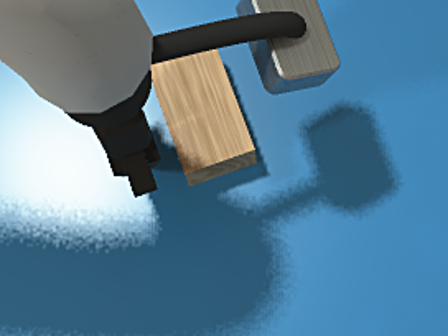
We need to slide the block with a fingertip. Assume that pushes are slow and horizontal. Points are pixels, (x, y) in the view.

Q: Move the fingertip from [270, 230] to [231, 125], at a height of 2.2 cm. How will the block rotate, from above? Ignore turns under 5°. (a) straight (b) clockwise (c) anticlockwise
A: c
